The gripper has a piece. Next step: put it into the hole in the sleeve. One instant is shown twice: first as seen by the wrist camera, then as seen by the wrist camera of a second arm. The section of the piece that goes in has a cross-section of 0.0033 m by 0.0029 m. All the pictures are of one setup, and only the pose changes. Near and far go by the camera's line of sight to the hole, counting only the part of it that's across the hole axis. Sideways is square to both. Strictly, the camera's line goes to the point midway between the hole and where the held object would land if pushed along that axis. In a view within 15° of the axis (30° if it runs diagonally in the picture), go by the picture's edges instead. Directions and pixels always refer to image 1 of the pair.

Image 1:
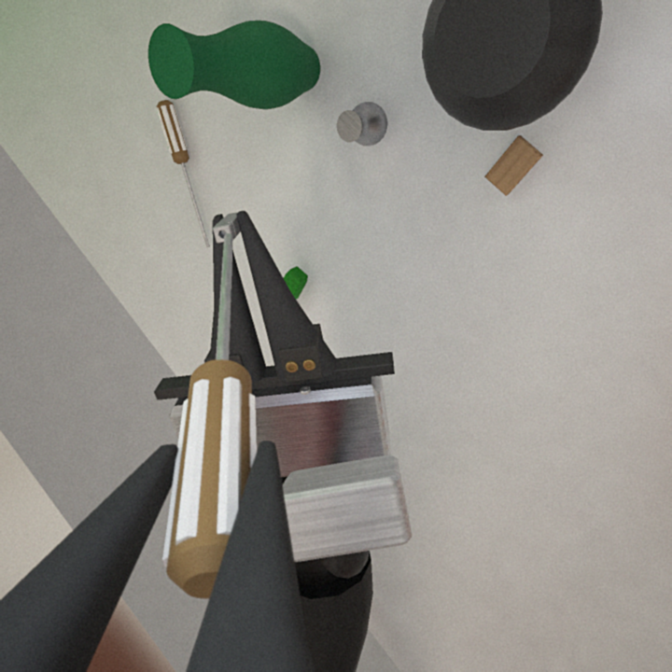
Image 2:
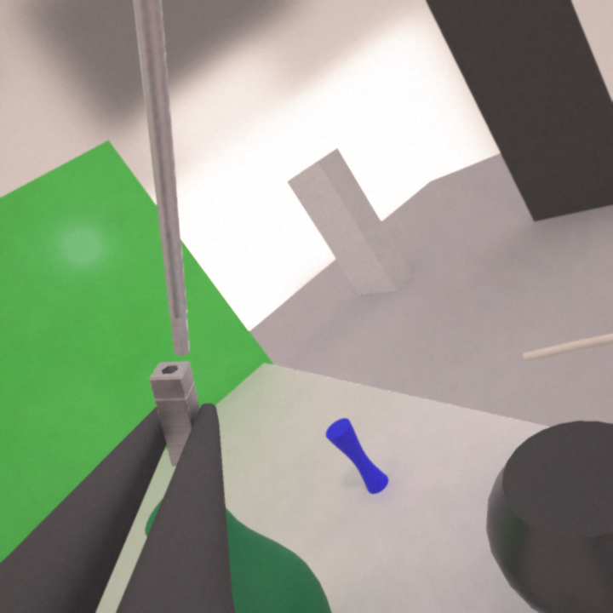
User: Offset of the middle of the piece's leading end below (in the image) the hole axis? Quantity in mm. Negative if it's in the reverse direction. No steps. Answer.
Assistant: -0.4
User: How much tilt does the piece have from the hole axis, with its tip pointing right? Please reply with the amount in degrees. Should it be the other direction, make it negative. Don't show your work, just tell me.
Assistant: -12
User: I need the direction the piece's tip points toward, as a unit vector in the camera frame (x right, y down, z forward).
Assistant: [-0.15, -0.60, 0.79]

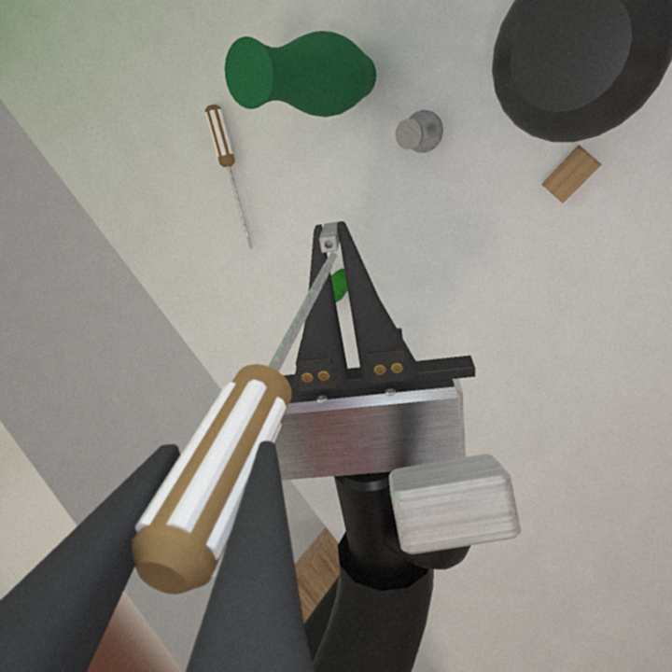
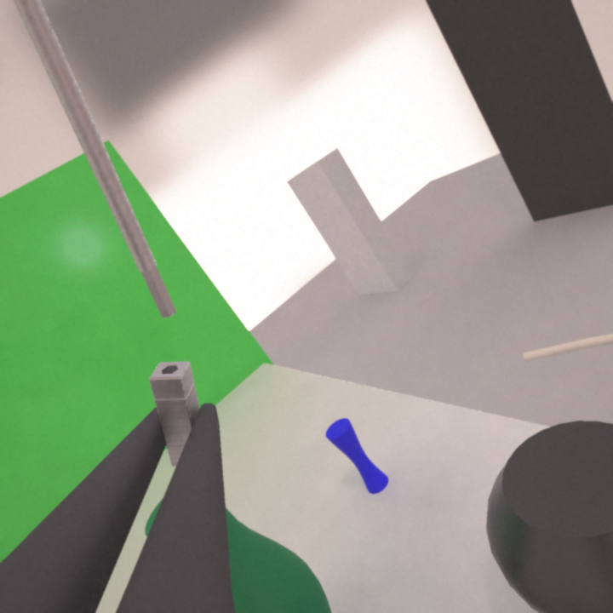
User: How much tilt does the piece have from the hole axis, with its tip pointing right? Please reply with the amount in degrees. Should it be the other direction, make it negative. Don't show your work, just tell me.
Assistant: 7
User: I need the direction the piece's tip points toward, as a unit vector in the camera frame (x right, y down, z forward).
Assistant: [0.21, -0.53, 0.82]

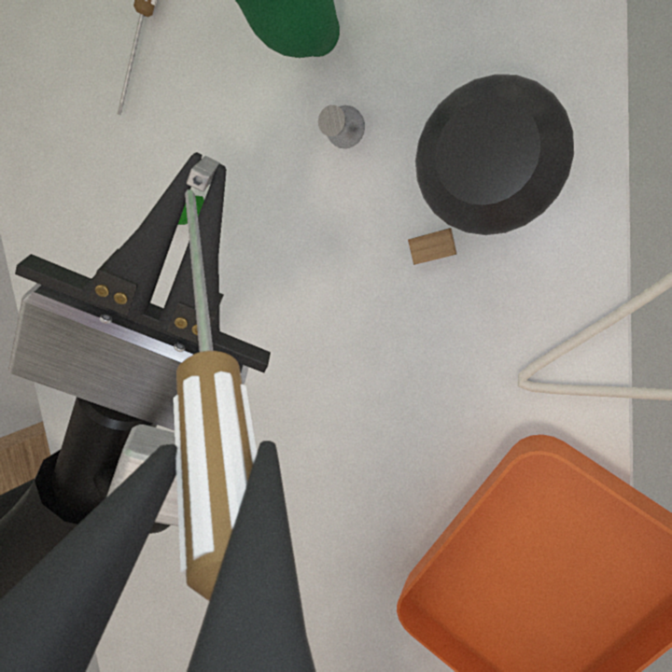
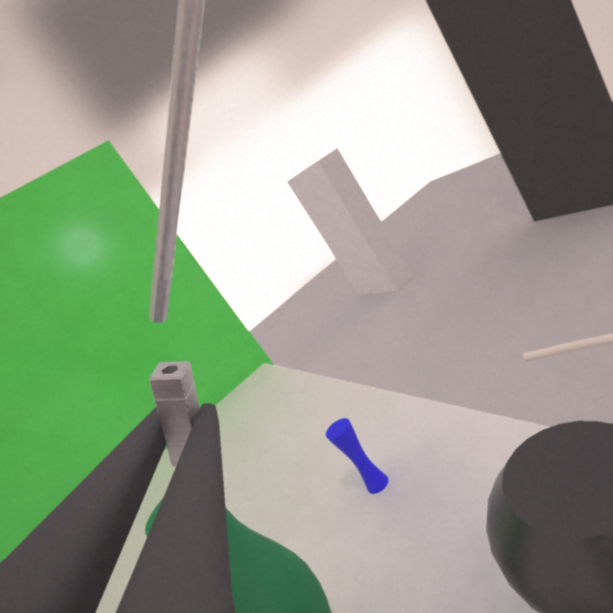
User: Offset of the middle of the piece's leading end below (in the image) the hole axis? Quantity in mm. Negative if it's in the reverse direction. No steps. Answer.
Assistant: 1.2
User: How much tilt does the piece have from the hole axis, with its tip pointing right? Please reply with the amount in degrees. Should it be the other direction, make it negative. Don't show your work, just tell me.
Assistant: -14
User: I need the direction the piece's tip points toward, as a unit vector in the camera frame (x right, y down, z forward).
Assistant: [-0.25, -0.72, 0.65]

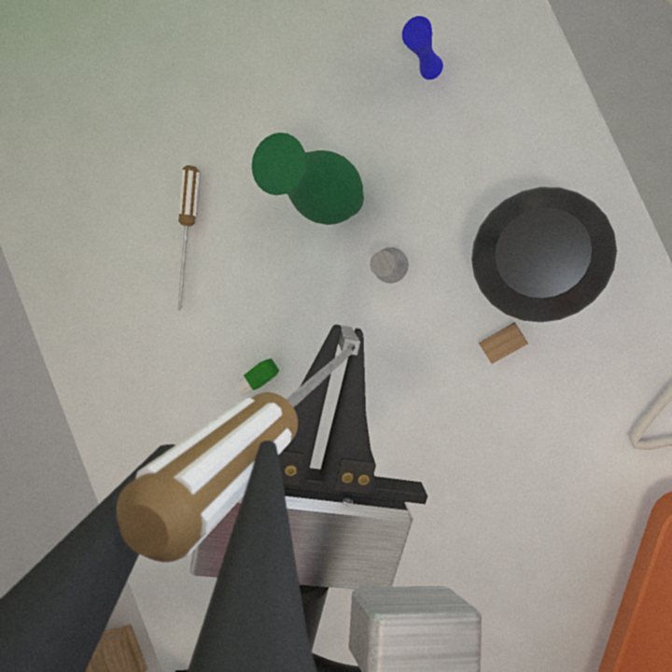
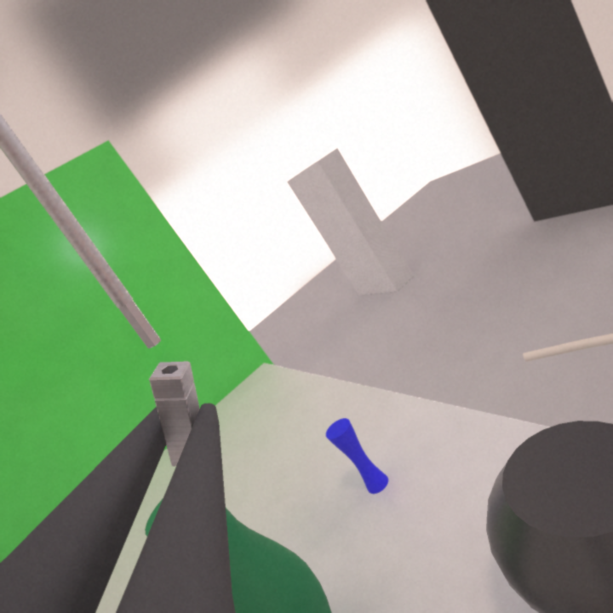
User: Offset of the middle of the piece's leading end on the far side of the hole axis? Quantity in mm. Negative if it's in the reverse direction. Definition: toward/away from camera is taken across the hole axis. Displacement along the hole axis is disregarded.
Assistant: -1.1
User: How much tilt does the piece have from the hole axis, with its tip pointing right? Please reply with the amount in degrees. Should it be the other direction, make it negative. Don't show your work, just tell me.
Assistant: 18
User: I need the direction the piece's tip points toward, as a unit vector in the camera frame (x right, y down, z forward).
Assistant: [0.27, -0.18, 0.95]

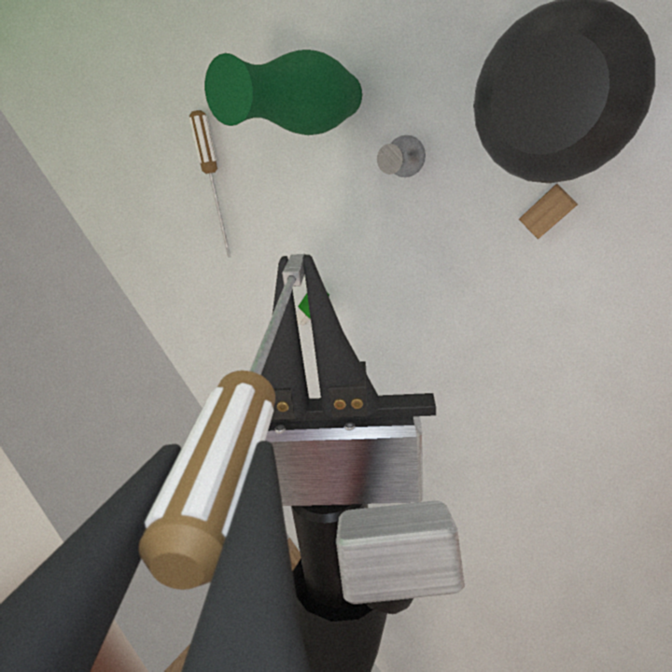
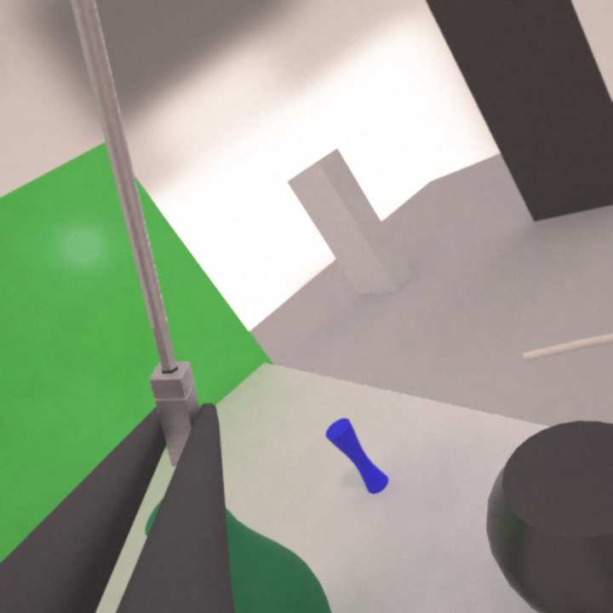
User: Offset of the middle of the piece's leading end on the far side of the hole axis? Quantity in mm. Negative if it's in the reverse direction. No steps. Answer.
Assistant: 0.0
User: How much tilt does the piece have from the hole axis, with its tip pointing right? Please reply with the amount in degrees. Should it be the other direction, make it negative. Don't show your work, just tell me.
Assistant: 0
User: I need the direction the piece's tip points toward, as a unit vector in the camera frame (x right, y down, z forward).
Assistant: [0.06, -0.46, 0.89]

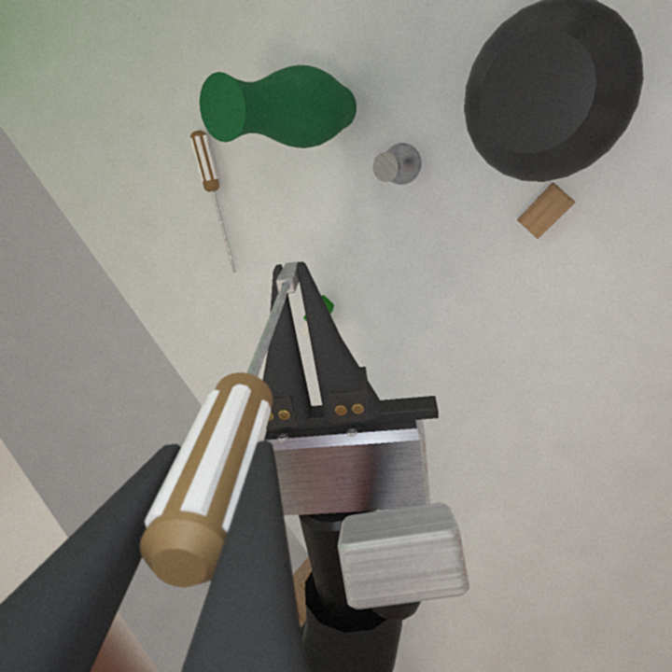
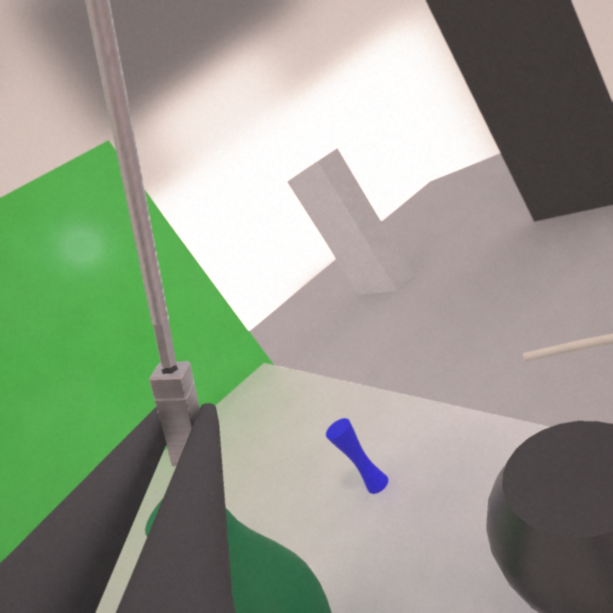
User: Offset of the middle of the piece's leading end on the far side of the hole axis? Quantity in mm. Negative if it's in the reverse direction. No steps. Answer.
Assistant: 0.0
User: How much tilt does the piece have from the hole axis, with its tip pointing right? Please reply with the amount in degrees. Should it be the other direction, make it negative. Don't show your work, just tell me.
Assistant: -2
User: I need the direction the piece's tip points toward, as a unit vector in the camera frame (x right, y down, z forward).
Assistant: [0.04, -0.43, 0.90]
